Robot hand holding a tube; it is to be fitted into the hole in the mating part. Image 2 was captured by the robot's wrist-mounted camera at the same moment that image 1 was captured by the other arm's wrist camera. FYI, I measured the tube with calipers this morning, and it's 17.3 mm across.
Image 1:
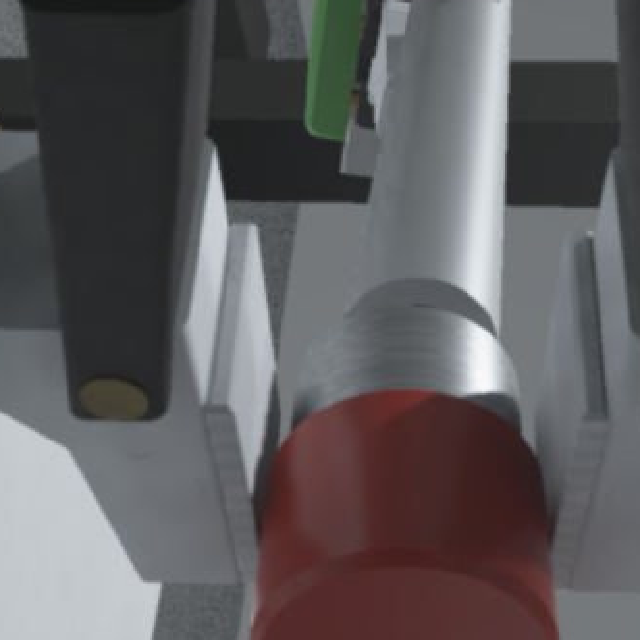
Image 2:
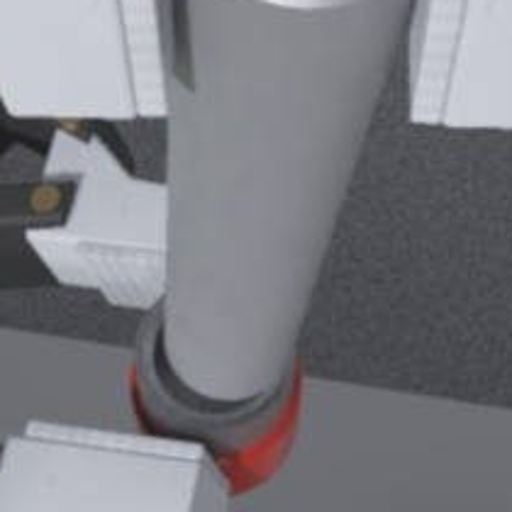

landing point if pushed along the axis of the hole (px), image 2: [229, 362]
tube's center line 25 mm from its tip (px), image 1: [433, 233]
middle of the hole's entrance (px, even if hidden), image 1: [406, 398]
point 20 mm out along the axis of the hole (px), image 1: [407, 282]
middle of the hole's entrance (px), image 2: [215, 349]
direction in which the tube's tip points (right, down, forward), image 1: [-0.08, 0.69, -0.72]
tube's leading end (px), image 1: [419, 347]
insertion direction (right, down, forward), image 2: [-0.03, 0.49, 0.87]
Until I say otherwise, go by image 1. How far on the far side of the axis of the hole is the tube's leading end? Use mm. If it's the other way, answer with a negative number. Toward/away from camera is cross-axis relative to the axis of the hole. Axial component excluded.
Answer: 2.4
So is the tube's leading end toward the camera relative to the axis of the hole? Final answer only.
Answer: no
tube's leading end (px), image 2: [229, 334]
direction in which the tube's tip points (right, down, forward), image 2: [-0.08, 0.42, 0.91]
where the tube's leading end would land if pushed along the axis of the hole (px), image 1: [419, 416]
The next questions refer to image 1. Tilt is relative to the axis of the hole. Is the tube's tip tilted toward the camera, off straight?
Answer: Yes.
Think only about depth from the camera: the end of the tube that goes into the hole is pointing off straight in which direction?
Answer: Toward the camera
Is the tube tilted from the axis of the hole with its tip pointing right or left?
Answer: left
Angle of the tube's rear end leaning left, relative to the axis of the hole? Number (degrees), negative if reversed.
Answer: -4
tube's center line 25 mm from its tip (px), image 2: [238, 280]
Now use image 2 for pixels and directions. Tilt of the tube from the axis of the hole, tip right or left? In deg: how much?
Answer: left, 3°
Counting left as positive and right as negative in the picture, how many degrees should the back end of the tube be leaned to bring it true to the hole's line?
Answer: 3°
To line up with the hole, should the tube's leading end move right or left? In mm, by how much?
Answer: left, 2.0 mm
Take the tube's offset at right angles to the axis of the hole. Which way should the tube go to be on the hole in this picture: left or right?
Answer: left
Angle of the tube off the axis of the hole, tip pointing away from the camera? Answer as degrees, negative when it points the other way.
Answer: 5
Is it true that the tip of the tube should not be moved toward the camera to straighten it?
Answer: No
